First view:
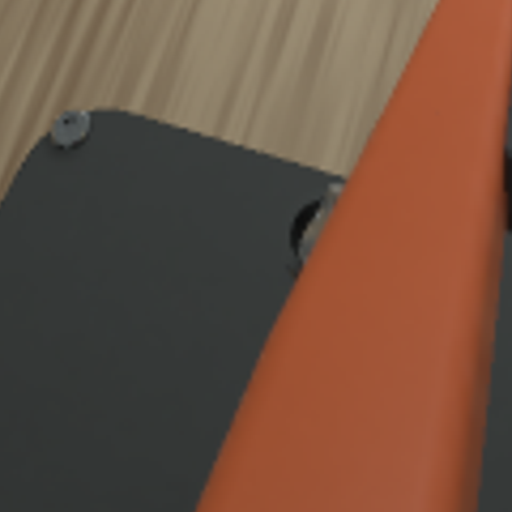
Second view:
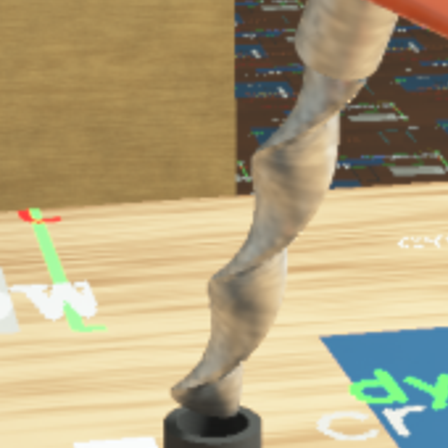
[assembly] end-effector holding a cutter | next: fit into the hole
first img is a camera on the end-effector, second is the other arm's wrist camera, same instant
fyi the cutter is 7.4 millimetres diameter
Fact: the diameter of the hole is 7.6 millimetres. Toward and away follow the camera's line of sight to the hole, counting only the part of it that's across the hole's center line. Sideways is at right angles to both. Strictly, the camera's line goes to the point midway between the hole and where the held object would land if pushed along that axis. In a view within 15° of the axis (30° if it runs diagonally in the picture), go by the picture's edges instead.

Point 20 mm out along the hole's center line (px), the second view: (209, 239)
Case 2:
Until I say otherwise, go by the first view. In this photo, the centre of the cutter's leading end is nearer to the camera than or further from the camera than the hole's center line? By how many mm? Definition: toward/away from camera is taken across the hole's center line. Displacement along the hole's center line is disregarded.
Nearer, 1.0 mm
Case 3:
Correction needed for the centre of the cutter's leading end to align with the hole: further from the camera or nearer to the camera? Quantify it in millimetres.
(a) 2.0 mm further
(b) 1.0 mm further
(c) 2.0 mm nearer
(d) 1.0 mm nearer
b
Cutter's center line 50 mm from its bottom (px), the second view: (330, 67)
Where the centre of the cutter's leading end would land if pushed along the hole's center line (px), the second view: (203, 424)
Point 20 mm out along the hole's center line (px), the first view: (295, 171)
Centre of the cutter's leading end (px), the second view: (203, 401)
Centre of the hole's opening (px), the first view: (322, 232)
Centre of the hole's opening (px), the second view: (212, 422)
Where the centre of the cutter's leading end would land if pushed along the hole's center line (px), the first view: (322, 241)
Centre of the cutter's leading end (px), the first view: (319, 234)
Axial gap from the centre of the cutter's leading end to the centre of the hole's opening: 2.6 mm
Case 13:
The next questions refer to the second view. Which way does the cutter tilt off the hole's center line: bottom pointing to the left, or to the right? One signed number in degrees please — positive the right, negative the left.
-13
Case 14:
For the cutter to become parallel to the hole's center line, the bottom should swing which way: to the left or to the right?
Right
